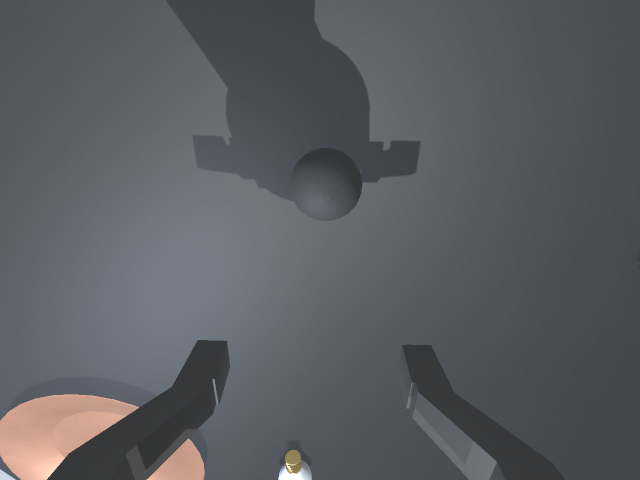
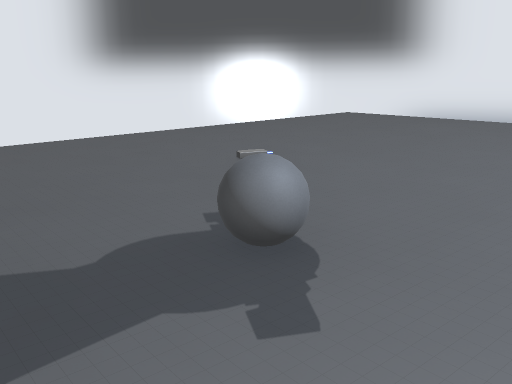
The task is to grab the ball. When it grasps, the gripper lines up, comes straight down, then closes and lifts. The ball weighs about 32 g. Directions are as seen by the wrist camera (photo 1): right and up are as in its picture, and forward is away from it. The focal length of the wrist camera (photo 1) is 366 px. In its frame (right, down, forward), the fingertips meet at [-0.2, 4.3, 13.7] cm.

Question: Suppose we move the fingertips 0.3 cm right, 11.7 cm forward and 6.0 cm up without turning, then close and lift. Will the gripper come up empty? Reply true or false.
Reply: true
